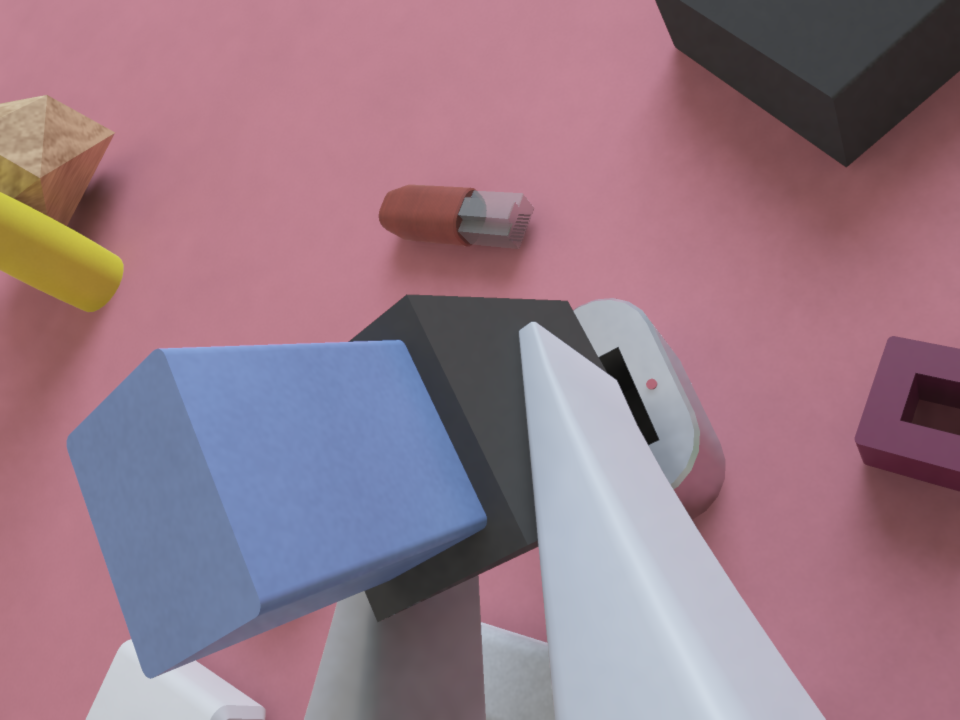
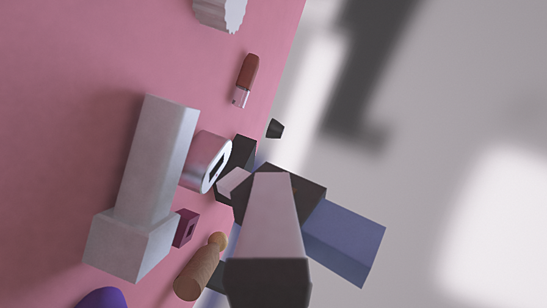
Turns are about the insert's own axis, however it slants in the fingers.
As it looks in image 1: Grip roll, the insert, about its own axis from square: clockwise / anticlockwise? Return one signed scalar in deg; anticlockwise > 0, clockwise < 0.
-1

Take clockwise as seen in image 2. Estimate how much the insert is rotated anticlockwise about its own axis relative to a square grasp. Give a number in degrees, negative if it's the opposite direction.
-1

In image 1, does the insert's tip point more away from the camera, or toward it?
away

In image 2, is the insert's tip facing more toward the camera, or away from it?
away
